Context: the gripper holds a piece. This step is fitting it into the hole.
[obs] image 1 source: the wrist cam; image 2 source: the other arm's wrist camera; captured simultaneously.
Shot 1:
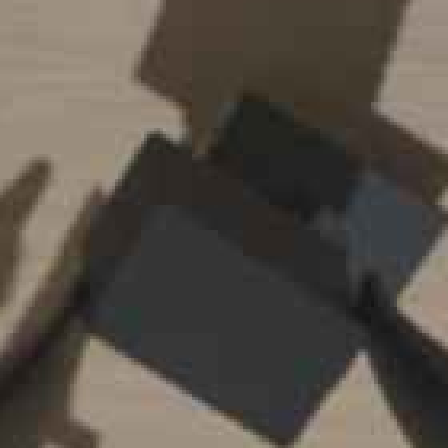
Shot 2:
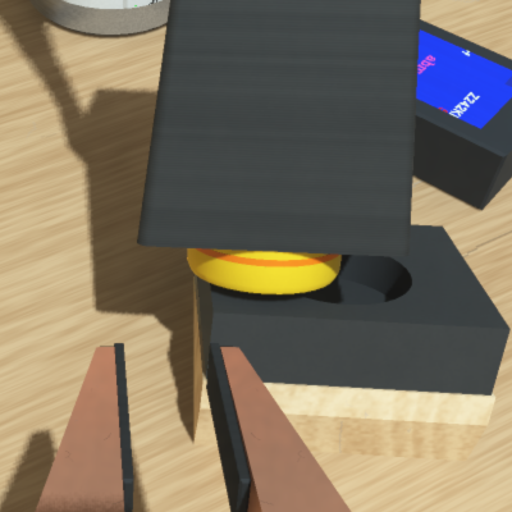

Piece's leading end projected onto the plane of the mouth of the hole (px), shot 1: (210, 239)

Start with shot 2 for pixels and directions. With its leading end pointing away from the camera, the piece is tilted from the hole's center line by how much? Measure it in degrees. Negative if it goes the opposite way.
-6

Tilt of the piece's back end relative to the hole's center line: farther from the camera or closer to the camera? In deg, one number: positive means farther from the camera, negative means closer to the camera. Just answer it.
+6
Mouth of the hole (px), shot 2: (334, 270)

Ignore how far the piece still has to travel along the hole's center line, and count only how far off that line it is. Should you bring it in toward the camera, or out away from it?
Out away from it

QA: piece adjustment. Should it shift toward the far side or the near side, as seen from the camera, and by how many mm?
Far side, 8 mm
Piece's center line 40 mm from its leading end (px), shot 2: (281, 62)
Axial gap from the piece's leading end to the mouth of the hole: 2 mm
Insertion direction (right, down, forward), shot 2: [-0.03, 0.86, 0.50]

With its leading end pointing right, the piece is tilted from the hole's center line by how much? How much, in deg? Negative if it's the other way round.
+2

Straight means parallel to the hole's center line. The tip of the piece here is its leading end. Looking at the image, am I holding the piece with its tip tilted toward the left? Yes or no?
No
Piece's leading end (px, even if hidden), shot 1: (210, 241)
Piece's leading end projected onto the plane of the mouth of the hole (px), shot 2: (260, 276)
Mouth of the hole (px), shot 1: (280, 255)
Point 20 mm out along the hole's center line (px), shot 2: (351, 177)
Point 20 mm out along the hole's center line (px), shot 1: (286, 282)
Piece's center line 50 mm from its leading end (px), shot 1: (219, 290)
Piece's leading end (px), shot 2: (261, 269)

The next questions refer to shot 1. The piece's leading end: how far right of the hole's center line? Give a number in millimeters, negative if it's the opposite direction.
-15
